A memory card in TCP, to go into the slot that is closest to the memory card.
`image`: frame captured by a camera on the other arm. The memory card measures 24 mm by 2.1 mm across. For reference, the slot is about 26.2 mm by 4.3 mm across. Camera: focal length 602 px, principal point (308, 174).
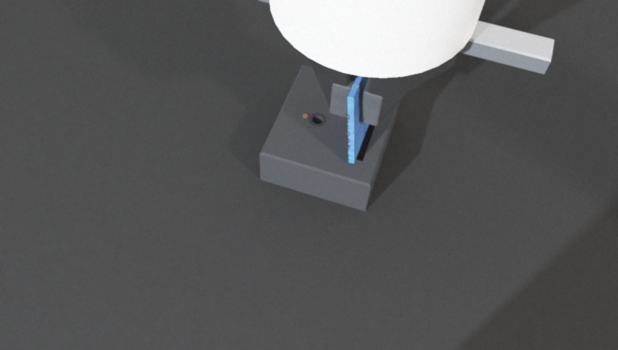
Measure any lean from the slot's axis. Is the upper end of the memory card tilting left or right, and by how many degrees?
Left, 7 degrees
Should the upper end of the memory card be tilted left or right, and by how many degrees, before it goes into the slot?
Right, 7 degrees
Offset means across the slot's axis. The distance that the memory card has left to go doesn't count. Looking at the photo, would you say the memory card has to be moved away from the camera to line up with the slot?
Yes
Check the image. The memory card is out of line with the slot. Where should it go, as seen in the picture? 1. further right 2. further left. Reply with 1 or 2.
1
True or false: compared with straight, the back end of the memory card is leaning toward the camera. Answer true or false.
false
